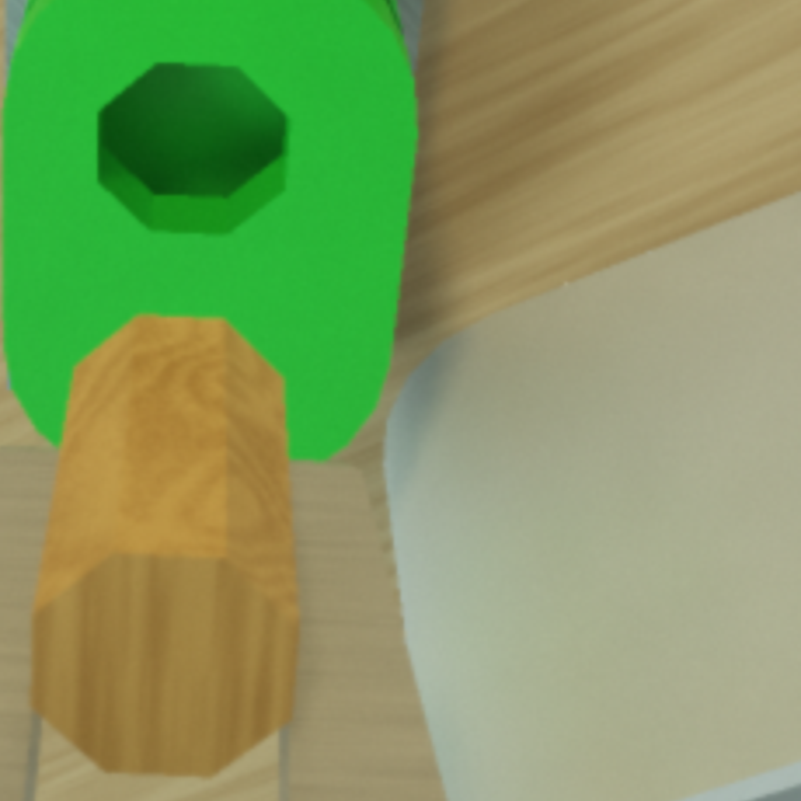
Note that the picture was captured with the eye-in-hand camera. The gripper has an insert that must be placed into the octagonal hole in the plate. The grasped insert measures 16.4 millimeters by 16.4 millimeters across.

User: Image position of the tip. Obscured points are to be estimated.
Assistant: [176, 410]

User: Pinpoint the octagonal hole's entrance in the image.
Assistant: [192, 150]

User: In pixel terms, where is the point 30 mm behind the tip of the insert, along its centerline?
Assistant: [164, 645]

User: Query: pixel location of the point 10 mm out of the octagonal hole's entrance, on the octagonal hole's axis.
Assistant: [190, 200]

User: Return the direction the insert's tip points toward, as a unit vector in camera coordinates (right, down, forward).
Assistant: [0.01, -0.35, 0.94]

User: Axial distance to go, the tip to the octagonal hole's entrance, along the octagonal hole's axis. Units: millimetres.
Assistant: 39.2 mm

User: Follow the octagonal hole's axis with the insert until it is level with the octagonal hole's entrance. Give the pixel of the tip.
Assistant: [187, 176]

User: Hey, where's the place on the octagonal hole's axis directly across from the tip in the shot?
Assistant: [183, 380]

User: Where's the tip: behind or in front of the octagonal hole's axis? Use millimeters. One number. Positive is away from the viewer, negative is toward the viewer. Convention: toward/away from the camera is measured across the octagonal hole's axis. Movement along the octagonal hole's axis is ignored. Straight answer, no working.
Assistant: +2.8

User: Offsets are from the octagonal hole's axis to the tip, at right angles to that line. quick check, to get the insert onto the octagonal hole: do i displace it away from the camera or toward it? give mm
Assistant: toward the camera, 2.8 mm

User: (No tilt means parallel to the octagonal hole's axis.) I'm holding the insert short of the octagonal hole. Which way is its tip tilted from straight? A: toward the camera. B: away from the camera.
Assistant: B
